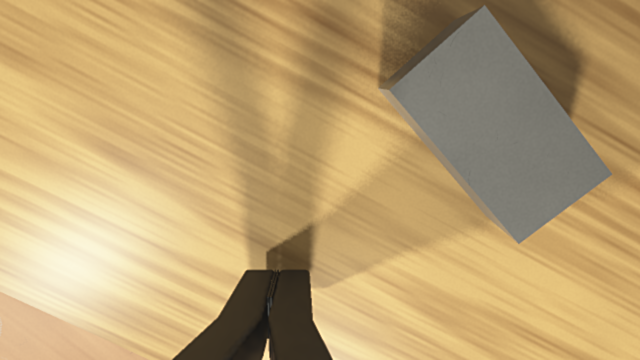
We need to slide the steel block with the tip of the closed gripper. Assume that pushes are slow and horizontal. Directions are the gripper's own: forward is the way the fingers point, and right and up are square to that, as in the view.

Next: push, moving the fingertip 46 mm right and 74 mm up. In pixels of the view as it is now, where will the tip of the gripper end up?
(432, 49)

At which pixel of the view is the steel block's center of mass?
(485, 127)

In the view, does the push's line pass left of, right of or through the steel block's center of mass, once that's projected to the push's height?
Left of it

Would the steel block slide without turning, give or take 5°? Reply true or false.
false
